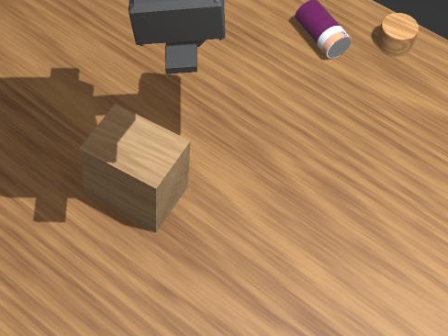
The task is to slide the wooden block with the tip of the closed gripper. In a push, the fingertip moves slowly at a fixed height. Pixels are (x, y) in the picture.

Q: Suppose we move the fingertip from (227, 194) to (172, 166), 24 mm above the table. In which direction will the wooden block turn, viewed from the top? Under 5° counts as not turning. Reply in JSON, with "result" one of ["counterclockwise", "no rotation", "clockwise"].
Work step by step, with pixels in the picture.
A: In the picture, it goes mostly left.
The center of mass is at (135, 168). Projected to the push's height, it's at (135, 173).
The push's line passes above the center of mass.
Pushing left, above the center of mass, turns it counterclockwise.
Answer: {"result": "counterclockwise"}
